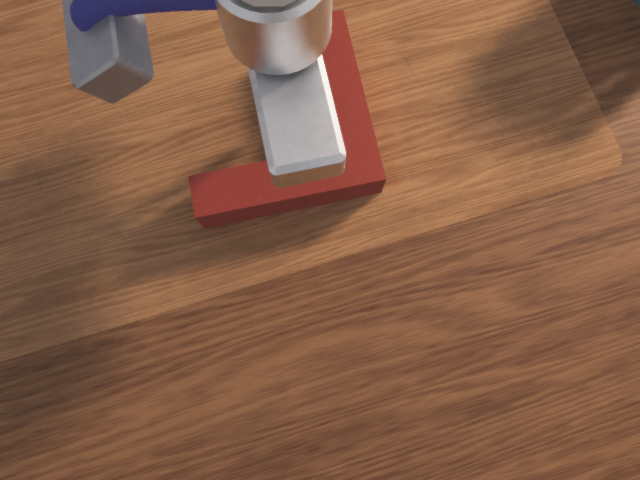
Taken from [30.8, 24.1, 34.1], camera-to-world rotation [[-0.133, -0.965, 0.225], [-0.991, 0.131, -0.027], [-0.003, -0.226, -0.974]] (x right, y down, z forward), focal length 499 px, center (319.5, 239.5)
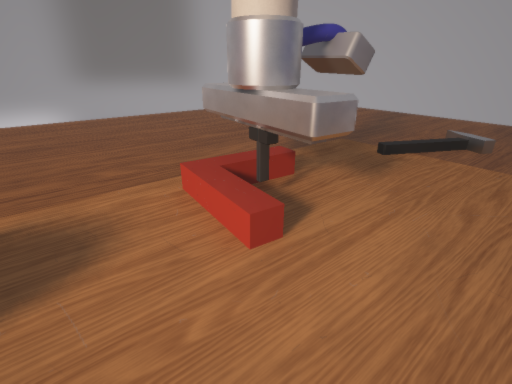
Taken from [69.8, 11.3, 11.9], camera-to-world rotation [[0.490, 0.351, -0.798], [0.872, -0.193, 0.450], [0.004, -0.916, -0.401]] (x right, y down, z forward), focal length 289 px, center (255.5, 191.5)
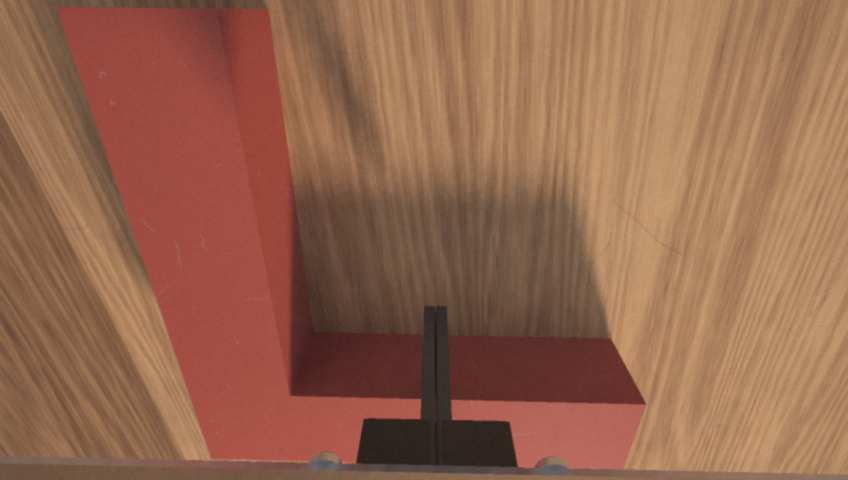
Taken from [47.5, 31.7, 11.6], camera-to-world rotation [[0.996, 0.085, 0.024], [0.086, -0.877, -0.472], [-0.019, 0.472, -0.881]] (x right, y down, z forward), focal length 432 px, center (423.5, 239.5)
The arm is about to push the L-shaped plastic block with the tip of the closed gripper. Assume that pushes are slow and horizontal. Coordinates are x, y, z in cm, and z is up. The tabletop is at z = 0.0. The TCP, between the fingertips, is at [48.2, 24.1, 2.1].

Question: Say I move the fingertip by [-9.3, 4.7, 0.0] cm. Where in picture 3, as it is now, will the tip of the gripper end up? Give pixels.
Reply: [36, 118]

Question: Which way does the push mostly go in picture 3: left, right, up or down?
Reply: left

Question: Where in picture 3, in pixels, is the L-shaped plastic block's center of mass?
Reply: [345, 330]

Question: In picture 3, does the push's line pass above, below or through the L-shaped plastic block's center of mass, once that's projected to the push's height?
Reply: Above it

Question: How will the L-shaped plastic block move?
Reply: It slides, and turns counterclockwise by about 25° (seen from above).
